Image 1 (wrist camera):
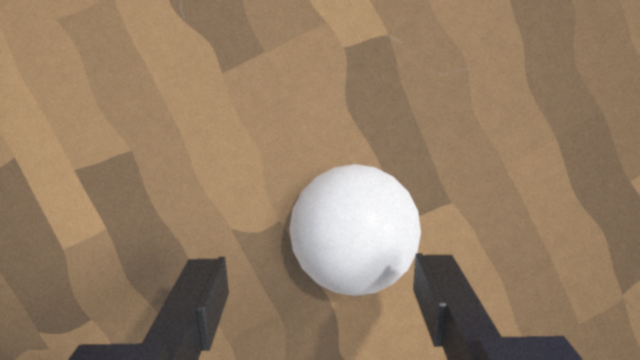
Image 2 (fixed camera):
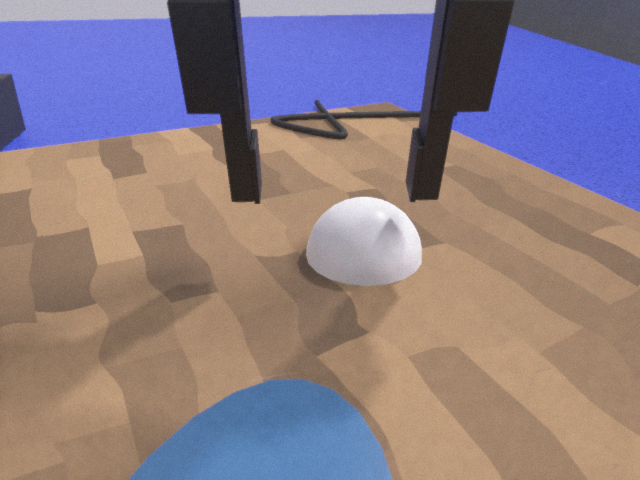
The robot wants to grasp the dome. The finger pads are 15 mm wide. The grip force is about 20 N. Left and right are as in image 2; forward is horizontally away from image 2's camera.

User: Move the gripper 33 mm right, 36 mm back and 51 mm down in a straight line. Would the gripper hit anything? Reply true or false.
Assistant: true
